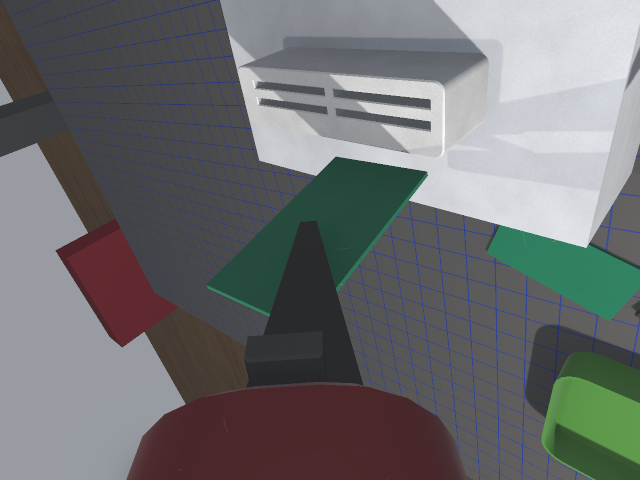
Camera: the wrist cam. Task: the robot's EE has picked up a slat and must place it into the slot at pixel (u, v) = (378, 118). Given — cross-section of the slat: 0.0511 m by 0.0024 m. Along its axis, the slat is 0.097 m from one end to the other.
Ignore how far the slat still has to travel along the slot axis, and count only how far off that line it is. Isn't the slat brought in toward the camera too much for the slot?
No
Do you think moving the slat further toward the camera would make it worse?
No
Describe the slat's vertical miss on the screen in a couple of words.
Too far down
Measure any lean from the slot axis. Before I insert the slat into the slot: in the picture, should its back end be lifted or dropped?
Lifted
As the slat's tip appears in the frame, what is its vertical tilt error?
Tip tilted up
